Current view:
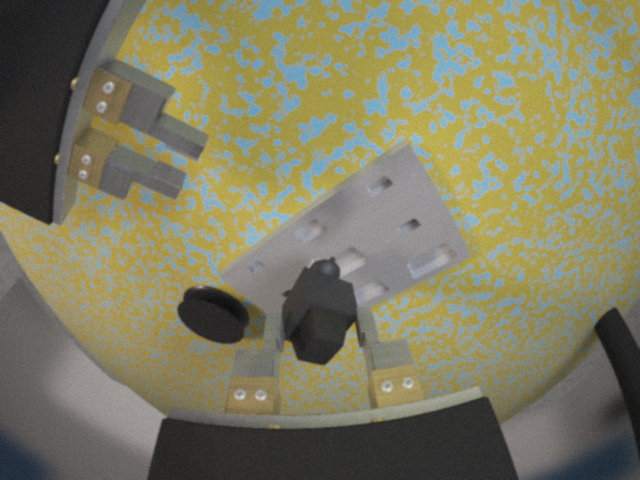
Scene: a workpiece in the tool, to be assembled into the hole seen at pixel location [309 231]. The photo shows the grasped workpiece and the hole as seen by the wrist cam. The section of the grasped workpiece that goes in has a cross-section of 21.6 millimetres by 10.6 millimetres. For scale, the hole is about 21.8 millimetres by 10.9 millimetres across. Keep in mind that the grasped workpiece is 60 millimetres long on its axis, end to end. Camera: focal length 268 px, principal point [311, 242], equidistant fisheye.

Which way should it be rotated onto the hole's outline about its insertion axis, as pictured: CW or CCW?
CW

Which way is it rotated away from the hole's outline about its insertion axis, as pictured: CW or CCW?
CCW

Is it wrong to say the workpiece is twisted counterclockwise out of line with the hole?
No

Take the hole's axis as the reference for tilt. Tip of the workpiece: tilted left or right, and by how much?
Left by 7°

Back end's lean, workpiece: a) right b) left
a

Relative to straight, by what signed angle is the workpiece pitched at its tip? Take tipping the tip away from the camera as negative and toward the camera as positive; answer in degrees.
-6°

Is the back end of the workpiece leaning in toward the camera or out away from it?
toward

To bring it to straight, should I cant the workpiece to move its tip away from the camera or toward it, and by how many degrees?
Tip toward the camera, 6°

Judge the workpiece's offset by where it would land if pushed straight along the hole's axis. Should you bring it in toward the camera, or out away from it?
In toward the camera

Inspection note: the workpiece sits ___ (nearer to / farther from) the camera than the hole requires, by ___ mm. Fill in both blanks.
Farther from, 13.3 mm

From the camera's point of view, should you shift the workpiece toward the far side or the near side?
The near side

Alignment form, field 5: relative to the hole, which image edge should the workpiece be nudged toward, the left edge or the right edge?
Left edge

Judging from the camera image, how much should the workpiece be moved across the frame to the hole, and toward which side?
7.6 mm toward the left
